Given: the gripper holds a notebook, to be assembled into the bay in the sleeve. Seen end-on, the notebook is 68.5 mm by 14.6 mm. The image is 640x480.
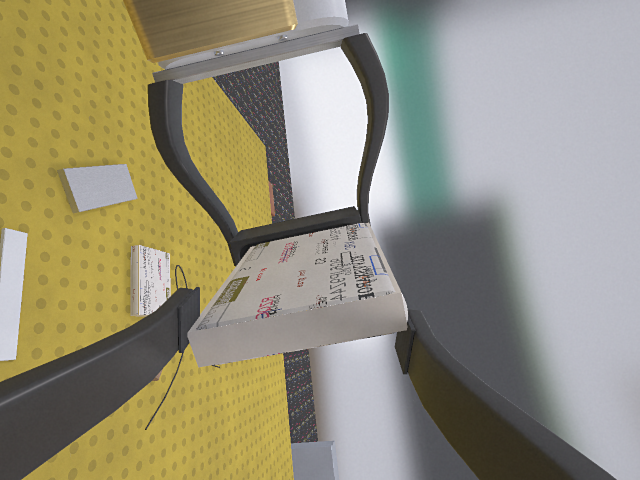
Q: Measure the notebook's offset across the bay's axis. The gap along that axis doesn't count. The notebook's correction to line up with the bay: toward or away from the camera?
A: Away
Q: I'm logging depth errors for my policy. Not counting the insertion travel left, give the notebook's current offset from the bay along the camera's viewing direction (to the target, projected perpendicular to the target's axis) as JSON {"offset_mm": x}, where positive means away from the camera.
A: {"offset_mm": -4.9}
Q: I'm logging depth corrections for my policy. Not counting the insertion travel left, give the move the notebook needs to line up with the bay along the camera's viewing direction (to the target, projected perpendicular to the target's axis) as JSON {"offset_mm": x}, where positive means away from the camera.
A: {"offset_mm": 4.9}
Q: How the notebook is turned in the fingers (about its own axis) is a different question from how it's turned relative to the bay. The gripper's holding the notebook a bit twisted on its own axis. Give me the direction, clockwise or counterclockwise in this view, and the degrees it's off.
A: Counterclockwise, 17.6°
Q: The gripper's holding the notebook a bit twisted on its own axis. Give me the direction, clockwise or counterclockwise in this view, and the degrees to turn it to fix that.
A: Clockwise, 17.6°
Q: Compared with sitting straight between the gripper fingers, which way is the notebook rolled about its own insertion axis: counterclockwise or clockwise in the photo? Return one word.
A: counterclockwise
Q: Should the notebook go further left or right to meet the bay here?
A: left
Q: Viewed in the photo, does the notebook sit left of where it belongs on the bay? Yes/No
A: No
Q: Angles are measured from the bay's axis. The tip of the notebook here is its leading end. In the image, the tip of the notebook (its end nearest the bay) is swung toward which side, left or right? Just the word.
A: right
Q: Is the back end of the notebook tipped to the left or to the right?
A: left
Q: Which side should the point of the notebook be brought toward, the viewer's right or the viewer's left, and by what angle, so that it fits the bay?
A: The viewer's left, 1.9°
